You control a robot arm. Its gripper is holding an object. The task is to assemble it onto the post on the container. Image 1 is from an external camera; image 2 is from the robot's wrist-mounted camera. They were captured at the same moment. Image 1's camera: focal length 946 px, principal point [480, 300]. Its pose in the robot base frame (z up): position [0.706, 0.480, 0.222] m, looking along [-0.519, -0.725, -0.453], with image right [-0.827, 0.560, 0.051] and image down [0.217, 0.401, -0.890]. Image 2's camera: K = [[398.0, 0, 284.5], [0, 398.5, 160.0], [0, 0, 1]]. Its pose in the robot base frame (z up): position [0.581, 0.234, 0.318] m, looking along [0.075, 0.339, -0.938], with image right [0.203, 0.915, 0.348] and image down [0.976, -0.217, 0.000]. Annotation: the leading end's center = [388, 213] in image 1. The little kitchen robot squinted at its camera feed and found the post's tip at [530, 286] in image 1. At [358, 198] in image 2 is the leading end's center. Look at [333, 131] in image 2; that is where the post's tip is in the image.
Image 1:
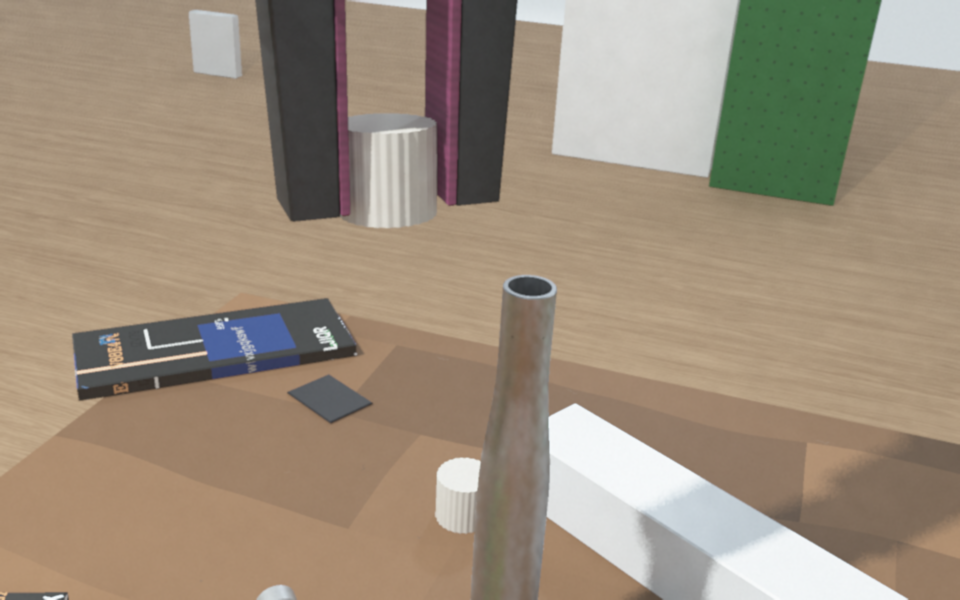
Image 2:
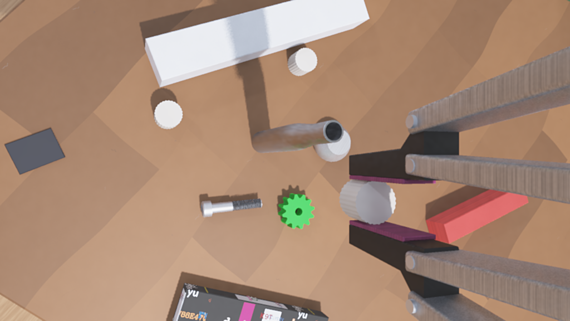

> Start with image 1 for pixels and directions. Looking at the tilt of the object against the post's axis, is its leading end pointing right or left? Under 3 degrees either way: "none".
none
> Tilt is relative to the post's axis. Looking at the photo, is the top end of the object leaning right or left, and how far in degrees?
Left, 2°
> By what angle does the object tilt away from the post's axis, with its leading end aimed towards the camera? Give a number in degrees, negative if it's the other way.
5
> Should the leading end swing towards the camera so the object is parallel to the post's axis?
no
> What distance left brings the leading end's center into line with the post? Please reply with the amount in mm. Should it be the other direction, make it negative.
-30.4
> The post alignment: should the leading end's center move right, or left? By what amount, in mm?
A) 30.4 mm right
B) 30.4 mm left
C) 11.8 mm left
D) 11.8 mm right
A
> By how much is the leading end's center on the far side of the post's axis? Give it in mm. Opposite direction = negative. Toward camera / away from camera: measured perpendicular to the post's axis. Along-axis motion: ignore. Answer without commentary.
-14.1
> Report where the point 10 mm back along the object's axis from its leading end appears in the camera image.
[386, 163]
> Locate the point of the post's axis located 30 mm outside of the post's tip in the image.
[540, 157]
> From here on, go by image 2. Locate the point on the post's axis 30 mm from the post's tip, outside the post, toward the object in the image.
[364, 126]
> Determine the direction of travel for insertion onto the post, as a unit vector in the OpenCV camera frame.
[-0.35, 0.00, 0.94]
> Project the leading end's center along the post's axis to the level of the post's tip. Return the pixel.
[336, 194]
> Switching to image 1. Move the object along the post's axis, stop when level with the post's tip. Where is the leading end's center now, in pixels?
[387, 309]
